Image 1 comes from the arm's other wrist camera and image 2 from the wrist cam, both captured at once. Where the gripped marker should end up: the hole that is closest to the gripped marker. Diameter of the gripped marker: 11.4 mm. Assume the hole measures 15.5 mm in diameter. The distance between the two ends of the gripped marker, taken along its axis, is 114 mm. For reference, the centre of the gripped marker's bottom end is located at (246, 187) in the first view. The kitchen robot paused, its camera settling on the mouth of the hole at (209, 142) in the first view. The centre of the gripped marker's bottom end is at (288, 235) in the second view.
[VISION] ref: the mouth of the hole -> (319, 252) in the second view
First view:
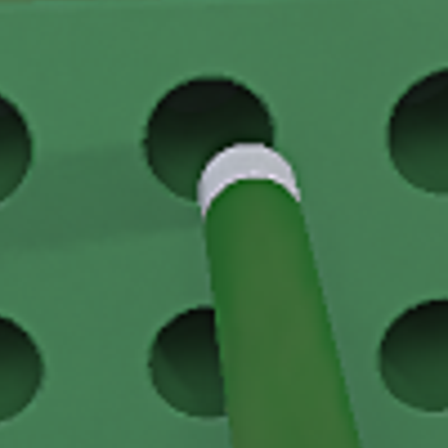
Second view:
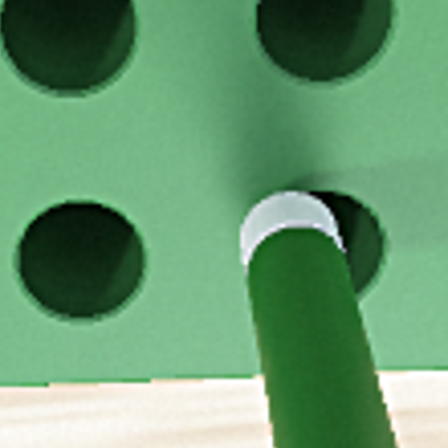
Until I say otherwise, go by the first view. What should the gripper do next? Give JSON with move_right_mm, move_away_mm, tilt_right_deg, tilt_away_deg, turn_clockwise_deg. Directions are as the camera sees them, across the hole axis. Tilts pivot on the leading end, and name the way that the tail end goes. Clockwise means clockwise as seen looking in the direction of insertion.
{"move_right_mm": -3.4, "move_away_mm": -5.1, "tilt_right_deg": 1, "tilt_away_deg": -3, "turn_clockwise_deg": 0}
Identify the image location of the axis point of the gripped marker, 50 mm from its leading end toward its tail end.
(282, 376)
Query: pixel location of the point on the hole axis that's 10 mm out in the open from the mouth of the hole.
(213, 168)
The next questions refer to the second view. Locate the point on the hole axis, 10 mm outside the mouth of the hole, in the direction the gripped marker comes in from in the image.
(328, 289)
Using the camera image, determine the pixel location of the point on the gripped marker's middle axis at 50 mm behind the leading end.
(331, 429)
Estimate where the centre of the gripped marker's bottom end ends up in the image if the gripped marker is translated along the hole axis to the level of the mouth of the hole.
(285, 220)
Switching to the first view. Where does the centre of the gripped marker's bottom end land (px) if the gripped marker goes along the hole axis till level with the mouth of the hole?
(244, 176)
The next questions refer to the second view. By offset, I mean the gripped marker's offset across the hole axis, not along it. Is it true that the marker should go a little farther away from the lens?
Yes
